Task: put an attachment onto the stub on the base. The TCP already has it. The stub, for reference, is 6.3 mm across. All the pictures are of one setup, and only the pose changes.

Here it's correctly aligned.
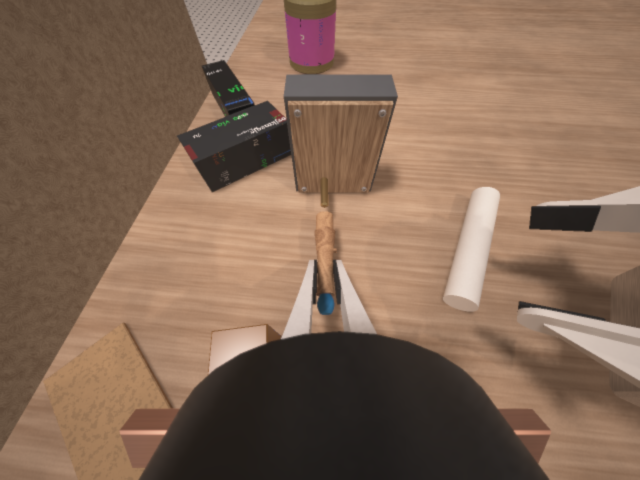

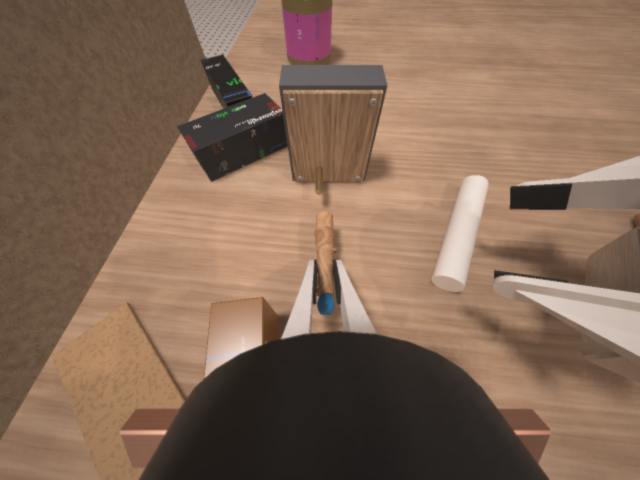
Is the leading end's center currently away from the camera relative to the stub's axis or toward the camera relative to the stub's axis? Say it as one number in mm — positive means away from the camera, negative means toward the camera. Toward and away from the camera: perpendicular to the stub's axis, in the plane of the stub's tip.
-1.5
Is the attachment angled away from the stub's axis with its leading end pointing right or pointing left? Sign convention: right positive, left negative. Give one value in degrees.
0
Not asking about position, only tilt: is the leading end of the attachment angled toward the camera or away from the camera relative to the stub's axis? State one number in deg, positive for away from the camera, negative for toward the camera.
0
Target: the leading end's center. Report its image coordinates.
(324, 215)

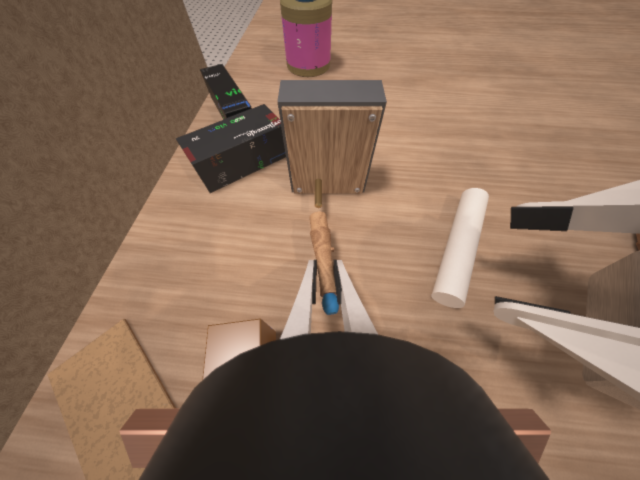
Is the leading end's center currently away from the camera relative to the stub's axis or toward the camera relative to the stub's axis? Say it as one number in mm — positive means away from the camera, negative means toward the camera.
-5.4
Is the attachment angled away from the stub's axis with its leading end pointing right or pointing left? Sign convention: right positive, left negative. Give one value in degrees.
-7
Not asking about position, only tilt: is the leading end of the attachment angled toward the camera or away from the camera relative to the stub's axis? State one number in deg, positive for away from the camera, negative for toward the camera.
0
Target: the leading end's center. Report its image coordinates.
(317, 216)

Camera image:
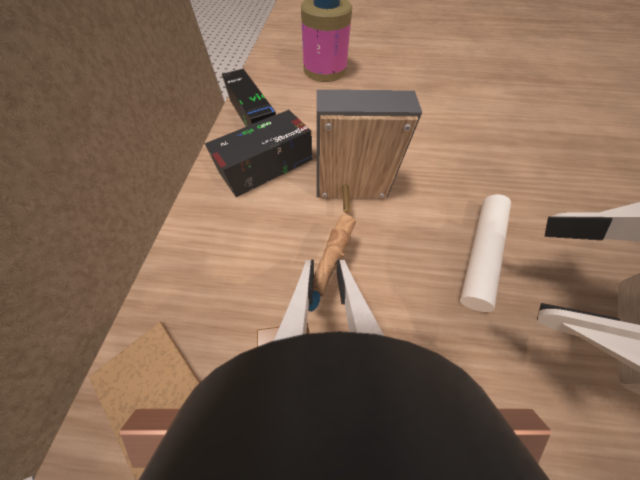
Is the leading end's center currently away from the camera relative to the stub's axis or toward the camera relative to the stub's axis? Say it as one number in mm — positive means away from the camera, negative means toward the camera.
-10.7
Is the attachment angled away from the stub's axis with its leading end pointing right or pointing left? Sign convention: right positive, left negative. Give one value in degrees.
23
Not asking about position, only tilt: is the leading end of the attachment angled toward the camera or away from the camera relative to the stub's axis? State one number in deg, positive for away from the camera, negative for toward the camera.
4
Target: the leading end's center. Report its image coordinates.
(347, 220)

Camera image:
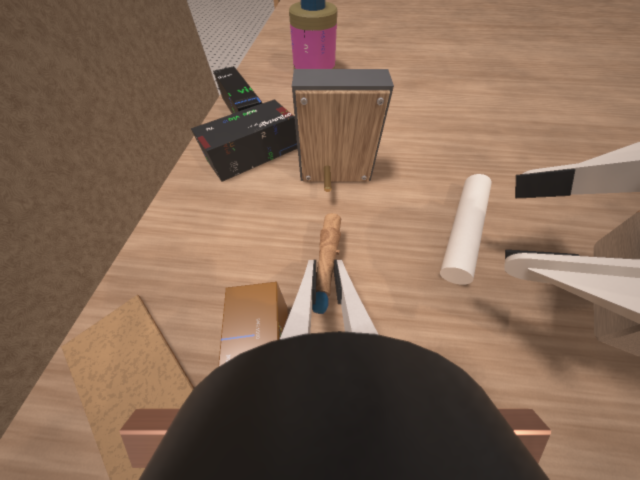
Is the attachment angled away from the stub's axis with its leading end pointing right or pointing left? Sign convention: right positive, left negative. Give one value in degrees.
9
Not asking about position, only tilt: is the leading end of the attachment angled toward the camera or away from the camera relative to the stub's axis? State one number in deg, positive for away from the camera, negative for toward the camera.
1
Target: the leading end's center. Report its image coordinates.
(333, 218)

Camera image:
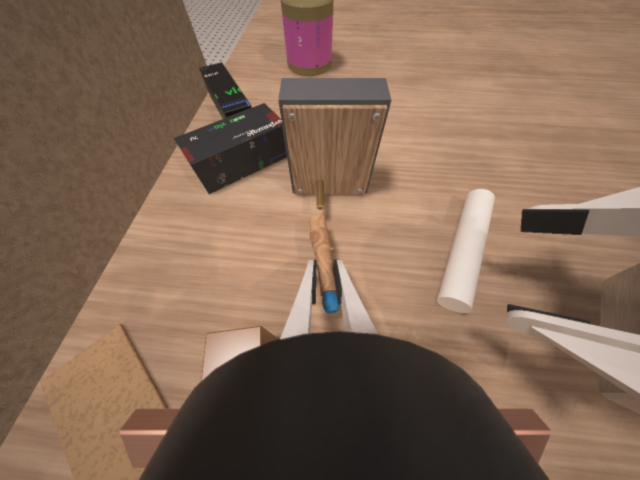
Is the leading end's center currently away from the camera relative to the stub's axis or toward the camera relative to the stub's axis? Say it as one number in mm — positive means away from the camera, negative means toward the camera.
1.6
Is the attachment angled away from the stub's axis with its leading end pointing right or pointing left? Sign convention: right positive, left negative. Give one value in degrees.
-8
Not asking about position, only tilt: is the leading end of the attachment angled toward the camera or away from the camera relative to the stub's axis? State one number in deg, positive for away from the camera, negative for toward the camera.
5
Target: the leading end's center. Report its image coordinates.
(317, 219)
